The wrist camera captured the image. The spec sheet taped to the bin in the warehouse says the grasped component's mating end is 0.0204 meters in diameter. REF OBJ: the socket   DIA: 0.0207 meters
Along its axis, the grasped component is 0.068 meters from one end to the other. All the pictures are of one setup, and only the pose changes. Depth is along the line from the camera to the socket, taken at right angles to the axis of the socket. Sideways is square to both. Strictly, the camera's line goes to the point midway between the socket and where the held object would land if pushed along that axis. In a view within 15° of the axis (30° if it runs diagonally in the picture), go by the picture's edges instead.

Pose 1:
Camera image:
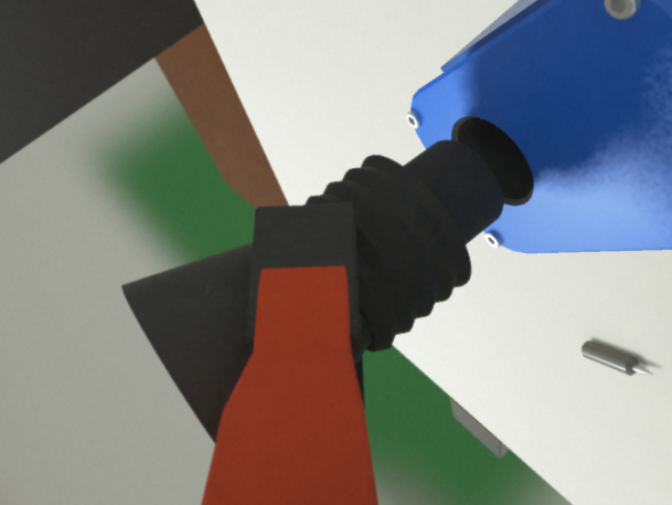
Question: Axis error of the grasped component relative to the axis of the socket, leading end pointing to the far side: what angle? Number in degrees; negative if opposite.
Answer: 0

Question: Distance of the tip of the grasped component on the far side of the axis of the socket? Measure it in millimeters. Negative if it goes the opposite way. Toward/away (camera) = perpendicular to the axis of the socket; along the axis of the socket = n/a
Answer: 0.0

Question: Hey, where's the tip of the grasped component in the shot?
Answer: (467, 179)

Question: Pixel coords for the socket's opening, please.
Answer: (490, 161)

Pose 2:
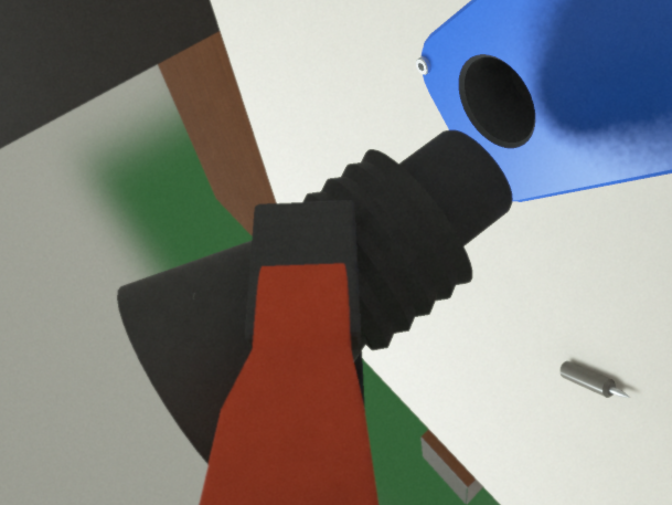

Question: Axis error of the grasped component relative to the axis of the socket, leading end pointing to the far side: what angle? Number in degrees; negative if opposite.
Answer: -10

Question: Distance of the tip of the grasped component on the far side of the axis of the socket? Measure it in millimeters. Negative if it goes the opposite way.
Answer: -5.9

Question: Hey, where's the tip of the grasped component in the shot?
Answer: (476, 169)

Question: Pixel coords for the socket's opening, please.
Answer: (494, 102)

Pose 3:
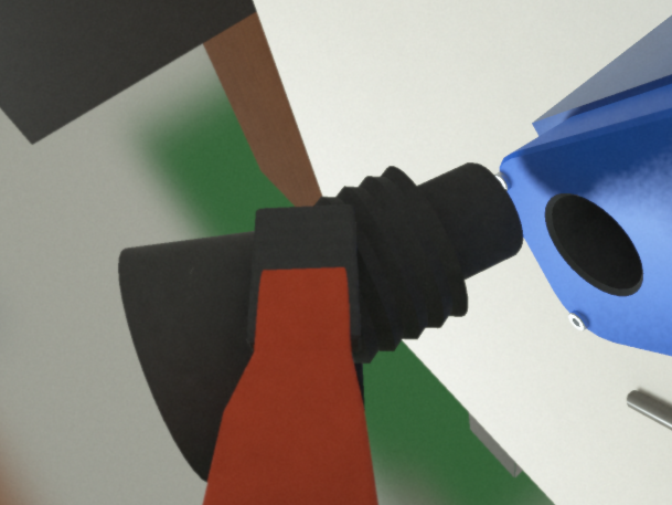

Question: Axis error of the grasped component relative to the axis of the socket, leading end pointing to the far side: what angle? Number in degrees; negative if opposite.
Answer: -4

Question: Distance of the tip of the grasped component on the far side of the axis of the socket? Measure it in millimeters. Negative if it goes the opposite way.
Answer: 2.1

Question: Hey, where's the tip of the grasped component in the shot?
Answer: (492, 207)

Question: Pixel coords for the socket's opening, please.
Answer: (590, 244)
